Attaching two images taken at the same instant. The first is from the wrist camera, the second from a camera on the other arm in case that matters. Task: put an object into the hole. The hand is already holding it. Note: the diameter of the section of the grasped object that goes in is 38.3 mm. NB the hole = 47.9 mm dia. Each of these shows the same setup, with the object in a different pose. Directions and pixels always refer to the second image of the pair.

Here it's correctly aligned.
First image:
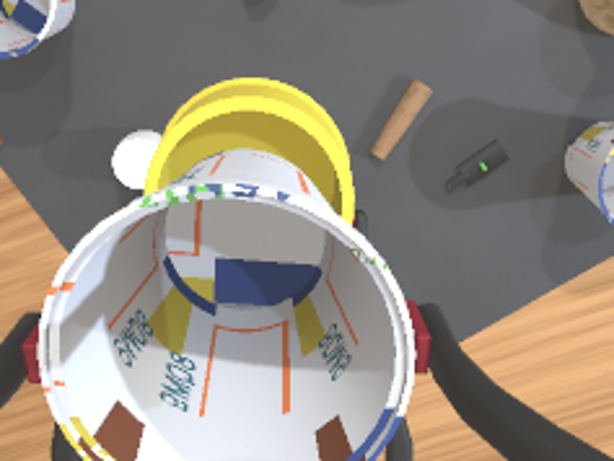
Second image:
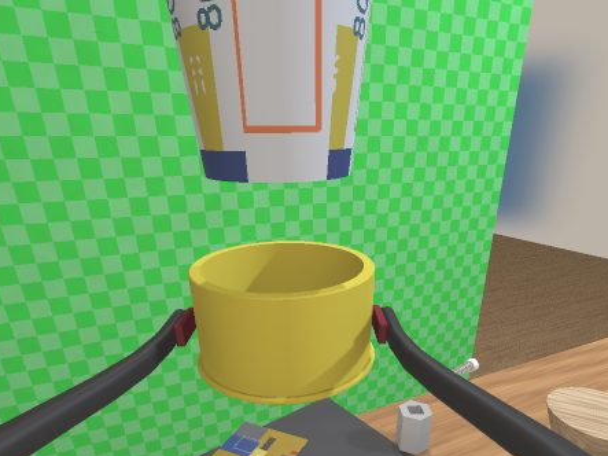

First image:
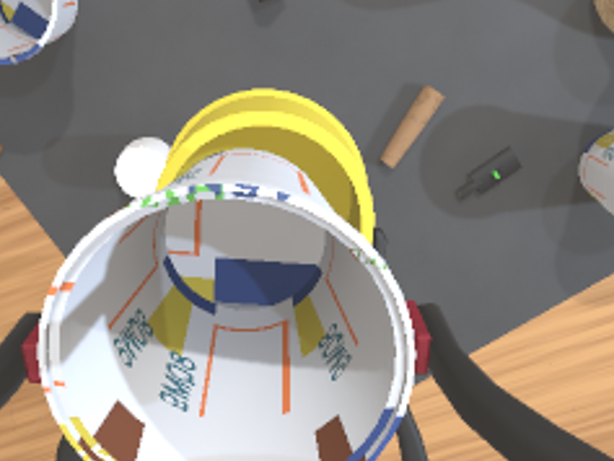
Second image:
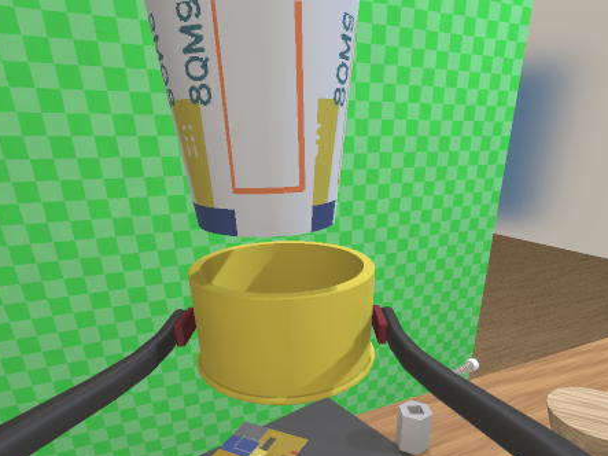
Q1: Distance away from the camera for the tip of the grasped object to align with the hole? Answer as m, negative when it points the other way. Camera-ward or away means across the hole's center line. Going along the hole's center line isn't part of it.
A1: -0.0018
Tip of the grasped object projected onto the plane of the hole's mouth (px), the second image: (270, 262)
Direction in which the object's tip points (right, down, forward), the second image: [0.01, 0.89, 0.45]

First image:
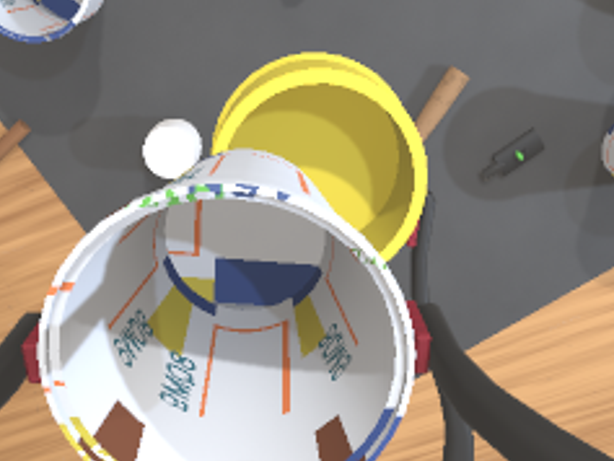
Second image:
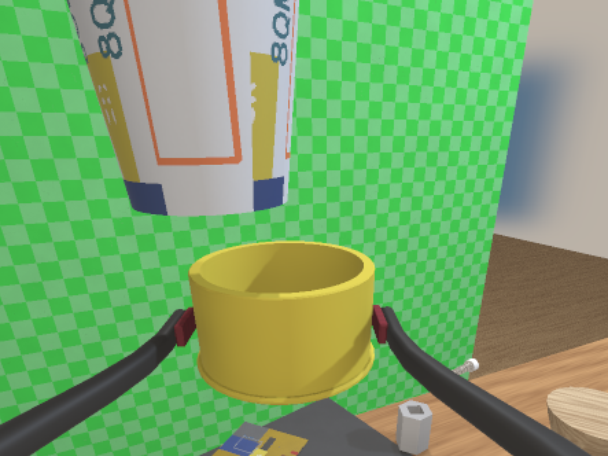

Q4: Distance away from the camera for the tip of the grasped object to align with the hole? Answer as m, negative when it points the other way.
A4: 0.0056
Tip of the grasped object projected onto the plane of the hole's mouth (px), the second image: (221, 273)
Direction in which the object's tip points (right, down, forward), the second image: [0.01, 0.89, 0.45]

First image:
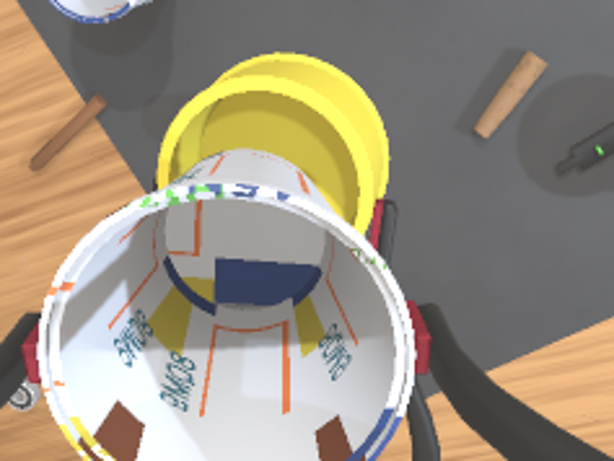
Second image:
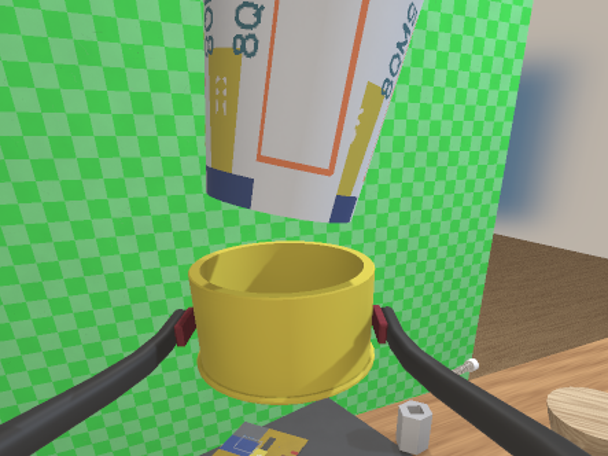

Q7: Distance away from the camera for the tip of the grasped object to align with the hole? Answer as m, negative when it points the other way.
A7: 0.0048
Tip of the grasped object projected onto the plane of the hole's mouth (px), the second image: (283, 268)
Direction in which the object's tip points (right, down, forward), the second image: [-0.19, 0.90, 0.38]

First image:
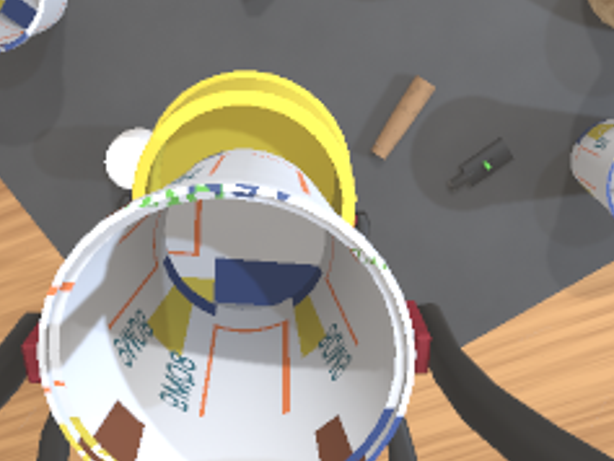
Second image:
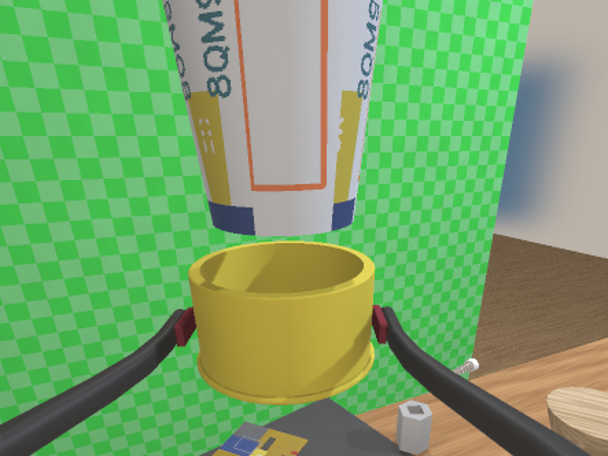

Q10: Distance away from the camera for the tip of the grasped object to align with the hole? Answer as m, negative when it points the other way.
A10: 0.0027
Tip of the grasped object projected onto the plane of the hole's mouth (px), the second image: (285, 266)
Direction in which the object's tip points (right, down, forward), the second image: [0.01, 0.89, 0.45]
